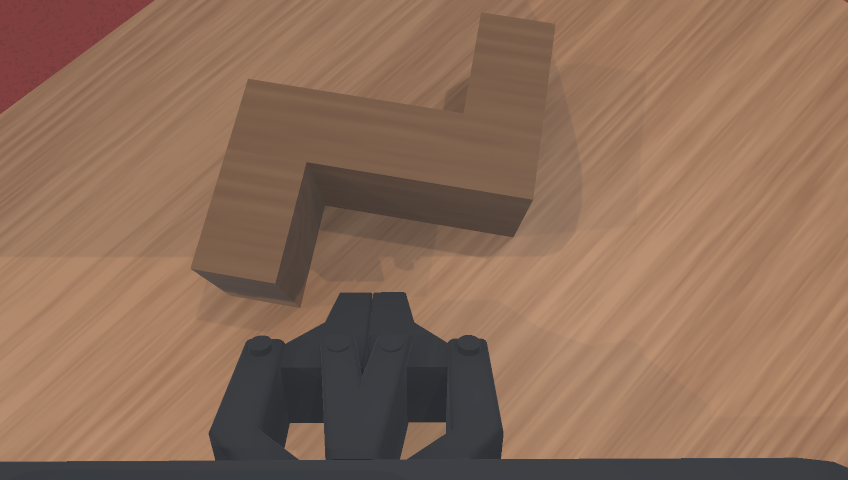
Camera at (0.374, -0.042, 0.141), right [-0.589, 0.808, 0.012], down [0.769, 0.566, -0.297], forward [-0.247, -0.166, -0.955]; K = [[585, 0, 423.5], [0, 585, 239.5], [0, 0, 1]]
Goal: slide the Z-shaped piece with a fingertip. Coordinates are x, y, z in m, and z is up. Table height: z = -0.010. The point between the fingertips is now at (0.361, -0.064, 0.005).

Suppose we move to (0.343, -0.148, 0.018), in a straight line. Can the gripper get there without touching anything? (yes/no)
no
